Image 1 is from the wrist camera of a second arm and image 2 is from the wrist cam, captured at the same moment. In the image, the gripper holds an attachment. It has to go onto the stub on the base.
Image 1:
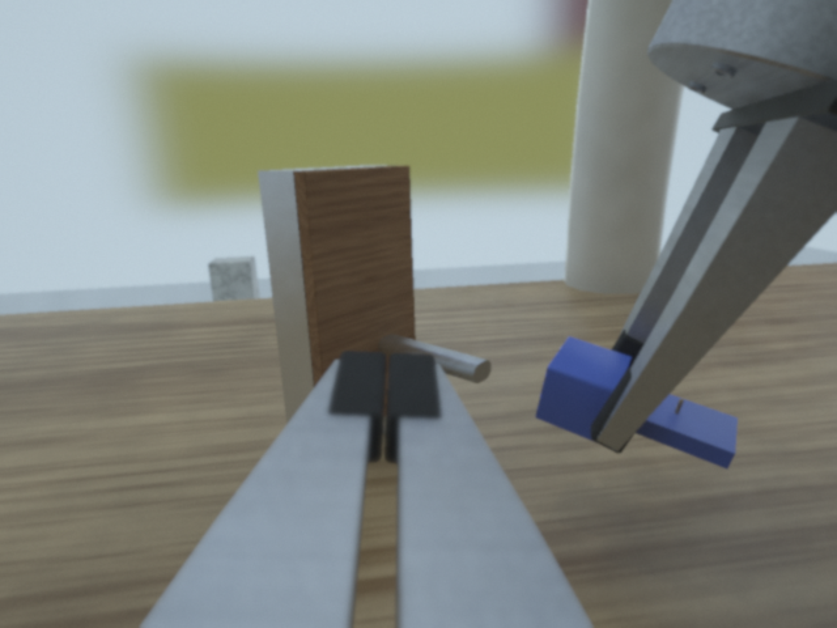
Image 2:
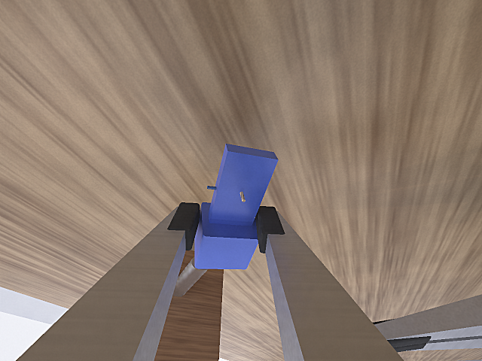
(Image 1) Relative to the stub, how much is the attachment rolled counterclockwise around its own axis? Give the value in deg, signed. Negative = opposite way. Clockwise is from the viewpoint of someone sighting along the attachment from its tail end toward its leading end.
5

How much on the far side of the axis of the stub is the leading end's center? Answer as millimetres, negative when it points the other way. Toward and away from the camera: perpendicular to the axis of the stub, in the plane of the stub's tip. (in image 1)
-2.4

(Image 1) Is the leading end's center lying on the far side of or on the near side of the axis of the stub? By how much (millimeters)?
2.4 mm to the near side

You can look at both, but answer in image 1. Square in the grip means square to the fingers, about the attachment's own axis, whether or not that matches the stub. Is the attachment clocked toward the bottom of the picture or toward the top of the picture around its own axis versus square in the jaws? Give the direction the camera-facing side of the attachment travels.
down

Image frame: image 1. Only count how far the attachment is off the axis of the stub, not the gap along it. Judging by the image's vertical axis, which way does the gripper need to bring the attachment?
Down

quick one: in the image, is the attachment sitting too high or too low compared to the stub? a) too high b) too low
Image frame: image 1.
a

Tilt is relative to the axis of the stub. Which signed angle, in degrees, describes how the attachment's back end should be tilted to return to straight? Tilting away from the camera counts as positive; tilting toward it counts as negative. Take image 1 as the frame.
-16°

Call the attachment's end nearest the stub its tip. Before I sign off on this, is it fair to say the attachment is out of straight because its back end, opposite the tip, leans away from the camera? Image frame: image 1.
Yes

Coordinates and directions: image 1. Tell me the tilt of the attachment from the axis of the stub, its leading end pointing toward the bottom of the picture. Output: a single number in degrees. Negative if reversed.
-5
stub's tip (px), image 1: (482, 371)
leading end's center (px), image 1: (552, 376)
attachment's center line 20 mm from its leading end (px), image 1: (619, 400)
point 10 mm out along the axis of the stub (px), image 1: (508, 379)
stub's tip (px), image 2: (201, 262)
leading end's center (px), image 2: (219, 250)
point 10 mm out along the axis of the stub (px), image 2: (208, 254)
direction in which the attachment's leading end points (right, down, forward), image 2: [-0.26, 0.80, 0.54]
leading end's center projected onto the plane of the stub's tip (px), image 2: (199, 272)
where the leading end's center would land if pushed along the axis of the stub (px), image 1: (482, 357)

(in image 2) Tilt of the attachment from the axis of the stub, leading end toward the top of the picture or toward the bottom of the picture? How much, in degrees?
11 deg down

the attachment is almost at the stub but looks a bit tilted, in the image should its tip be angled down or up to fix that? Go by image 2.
its tip should be angled up.
